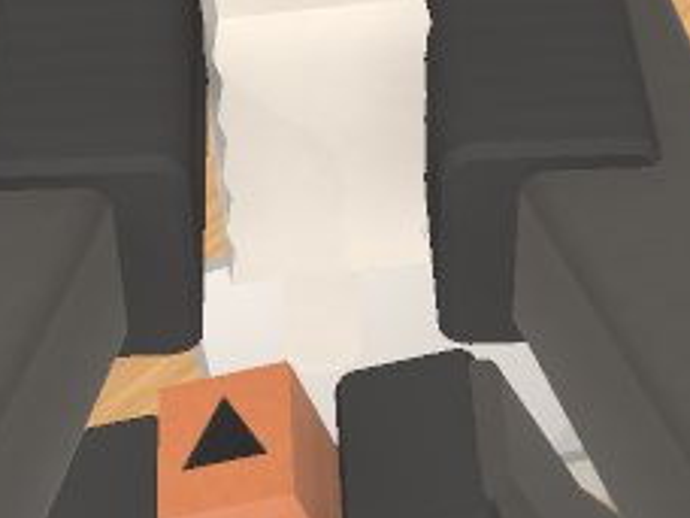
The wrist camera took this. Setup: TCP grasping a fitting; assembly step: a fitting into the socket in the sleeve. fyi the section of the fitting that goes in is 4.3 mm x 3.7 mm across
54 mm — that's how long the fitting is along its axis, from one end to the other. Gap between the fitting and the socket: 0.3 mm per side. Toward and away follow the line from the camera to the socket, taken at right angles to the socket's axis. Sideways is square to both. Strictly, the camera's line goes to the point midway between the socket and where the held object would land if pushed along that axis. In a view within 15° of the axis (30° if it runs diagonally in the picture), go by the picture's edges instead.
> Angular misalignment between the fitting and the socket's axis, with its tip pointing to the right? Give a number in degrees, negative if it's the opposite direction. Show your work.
Tip at (322, 365)
20 mm back along its center line: (312, 111)
If it were straight, that would be at (204, 150)
The difference has a component of 112.3 px to the right
At about 19.44 px/mm, that's 112.3 / 19.44 = 5.8 mm
Its tail end leans asin(5.8 / 20) = 17° that way, so its tip points to the left
=> -17
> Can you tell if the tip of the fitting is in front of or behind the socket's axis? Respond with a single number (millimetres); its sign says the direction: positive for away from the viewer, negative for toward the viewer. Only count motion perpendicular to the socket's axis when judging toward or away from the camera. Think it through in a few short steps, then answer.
Tip at (322, 365), socket at (224, 439)
Gap along the axis ≈ 7.7 mm
Pushed straight in, it lands at (360, 435)
Its miss has a component of 68.2 px toward the viewer
Scale that way ≈ 13.36 px/mm
Offset = 68.2 / 13.36 = 5.1 mm
=> -5.1
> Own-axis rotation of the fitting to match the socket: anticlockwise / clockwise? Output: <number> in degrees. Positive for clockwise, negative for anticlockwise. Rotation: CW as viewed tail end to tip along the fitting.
6
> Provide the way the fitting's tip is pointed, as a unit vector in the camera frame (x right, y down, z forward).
[0.04, 0.78, 0.63]
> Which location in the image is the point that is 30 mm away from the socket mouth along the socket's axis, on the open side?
(31, 135)
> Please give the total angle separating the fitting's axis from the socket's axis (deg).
17 deg
